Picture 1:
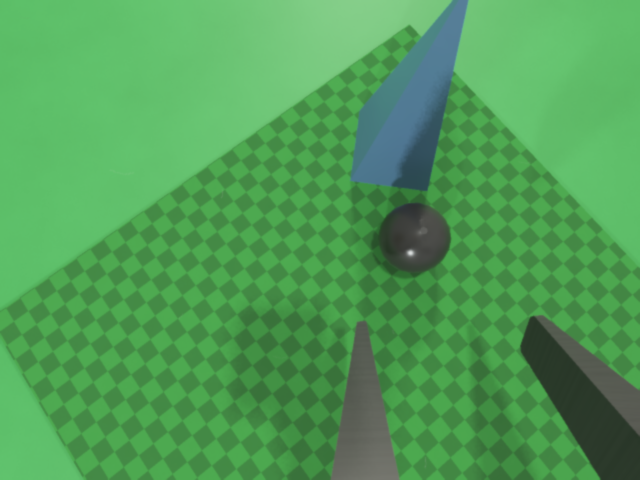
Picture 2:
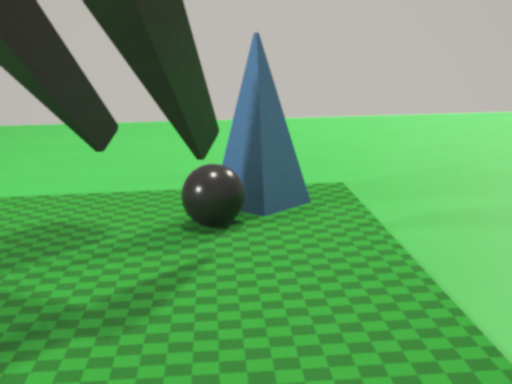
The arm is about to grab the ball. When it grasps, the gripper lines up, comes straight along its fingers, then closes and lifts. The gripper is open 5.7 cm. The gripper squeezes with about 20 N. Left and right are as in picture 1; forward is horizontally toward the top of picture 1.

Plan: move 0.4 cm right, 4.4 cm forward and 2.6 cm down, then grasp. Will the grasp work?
Yes.

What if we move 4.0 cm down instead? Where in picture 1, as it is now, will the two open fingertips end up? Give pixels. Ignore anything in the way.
[354, 329] and [476, 325]

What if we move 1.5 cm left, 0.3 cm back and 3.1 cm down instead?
[321, 338] and [451, 334]

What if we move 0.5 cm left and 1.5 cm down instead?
[347, 333] and [491, 328]

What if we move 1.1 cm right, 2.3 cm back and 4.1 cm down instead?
[378, 380] and [502, 376]

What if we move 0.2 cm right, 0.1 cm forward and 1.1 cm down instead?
[365, 331] and [512, 326]
